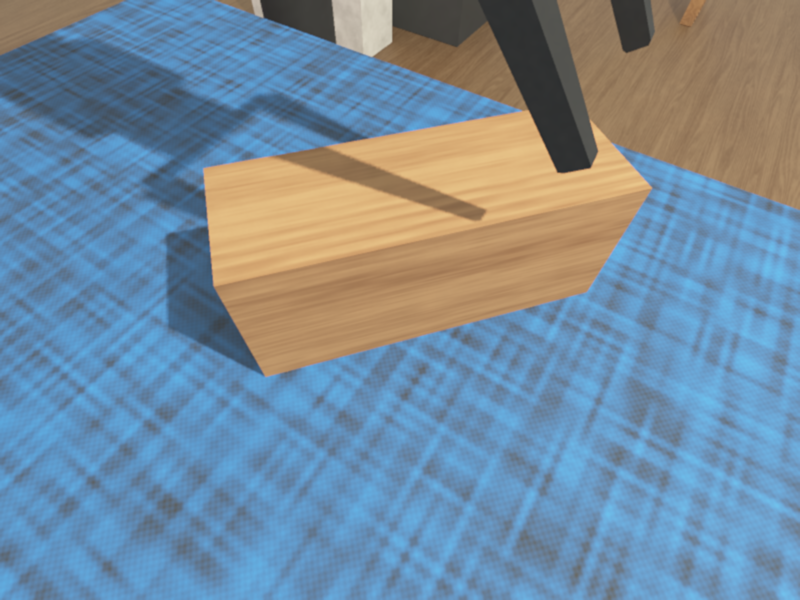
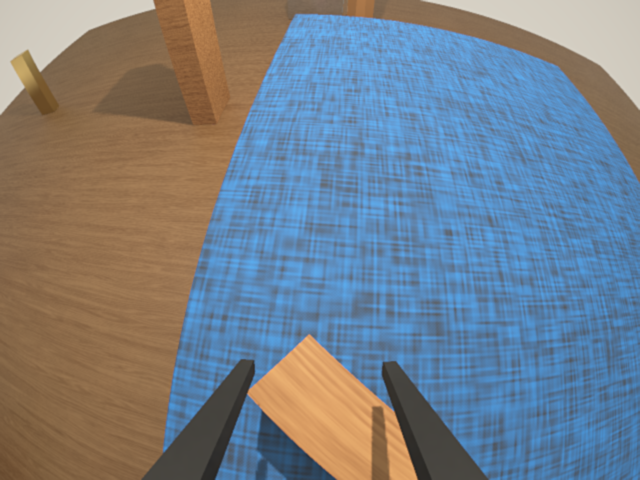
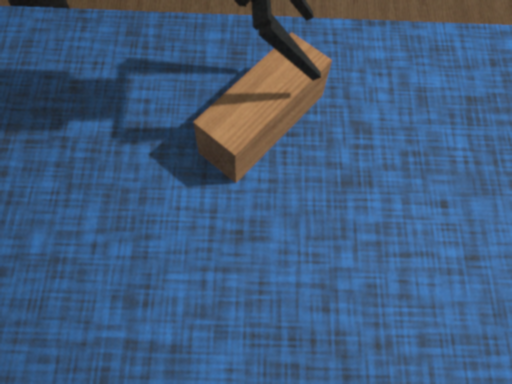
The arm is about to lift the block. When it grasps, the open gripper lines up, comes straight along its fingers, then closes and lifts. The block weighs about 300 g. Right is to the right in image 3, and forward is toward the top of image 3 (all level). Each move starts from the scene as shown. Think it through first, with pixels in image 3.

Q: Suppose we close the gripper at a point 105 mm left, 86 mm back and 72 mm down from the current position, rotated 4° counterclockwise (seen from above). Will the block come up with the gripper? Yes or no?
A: Open fingertips: (203, 129) and (207, 186)
Their height above the table: 21 mm
Way in: clear.
The fingers overlap it by 17 mm from their tips.
They meet a corner or a slope.
That's too steep for friction to hold.
Answer: No

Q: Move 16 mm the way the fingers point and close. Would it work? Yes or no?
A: Open fingertips: (317, 28) and (324, 82)
Their height above the table: 79 mm
Way in: clear.
Between the pads: nothing. They close 17 mm short of it.
Answer: No
